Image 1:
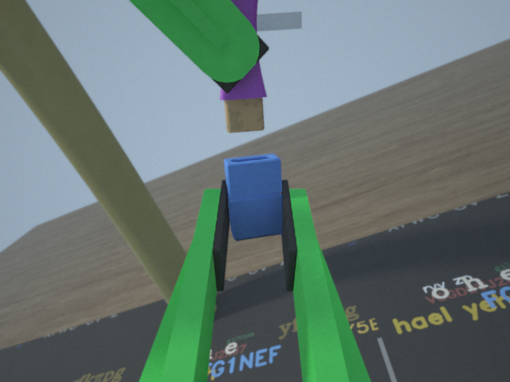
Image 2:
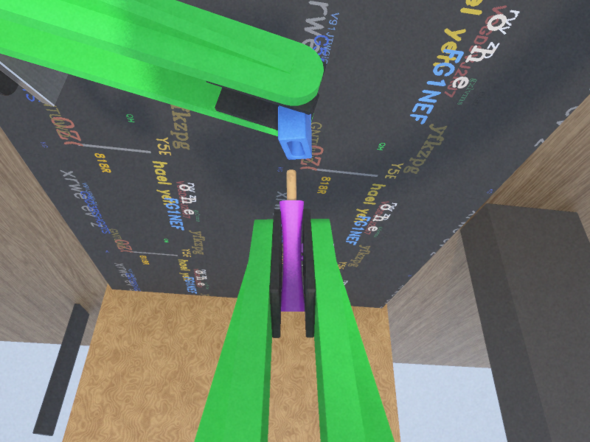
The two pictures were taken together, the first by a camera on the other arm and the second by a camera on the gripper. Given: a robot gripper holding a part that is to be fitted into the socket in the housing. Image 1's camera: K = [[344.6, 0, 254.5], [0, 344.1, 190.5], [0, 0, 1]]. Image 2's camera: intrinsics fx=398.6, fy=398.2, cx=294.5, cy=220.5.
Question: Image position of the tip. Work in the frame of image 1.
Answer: x=245, y=131
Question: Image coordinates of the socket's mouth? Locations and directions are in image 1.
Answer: x=251, y=158
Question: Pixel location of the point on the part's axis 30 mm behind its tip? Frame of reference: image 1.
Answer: x=236, y=10
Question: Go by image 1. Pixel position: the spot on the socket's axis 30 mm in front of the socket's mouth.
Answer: x=243, y=46
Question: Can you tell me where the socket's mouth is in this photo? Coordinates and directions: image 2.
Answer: x=296, y=149
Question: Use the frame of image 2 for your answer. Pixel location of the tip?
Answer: x=291, y=175
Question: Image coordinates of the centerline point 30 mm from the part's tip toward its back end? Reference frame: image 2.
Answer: x=292, y=284
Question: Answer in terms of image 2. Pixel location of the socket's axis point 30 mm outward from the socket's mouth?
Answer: x=297, y=253
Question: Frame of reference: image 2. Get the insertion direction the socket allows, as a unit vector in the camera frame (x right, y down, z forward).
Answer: [-0.01, -0.98, 0.22]
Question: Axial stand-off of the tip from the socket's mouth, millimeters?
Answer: 8.2 mm
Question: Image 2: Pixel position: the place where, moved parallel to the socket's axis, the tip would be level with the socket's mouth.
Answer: x=291, y=148
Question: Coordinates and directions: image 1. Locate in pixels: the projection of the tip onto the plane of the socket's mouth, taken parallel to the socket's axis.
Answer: x=248, y=160
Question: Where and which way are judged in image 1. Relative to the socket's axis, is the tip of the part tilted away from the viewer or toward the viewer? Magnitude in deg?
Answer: 0°
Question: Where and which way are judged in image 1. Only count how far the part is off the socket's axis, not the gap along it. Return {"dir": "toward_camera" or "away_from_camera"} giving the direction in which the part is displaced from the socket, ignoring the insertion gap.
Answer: {"dir": "toward_camera"}
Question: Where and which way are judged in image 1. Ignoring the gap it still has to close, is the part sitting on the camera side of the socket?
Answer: Yes
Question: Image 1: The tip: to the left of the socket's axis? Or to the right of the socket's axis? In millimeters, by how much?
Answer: left, 1.1 mm
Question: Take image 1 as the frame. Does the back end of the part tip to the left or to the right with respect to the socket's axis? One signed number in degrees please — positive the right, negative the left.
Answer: 0
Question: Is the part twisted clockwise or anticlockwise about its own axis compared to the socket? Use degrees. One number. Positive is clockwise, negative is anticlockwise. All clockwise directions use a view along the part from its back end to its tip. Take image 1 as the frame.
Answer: 9
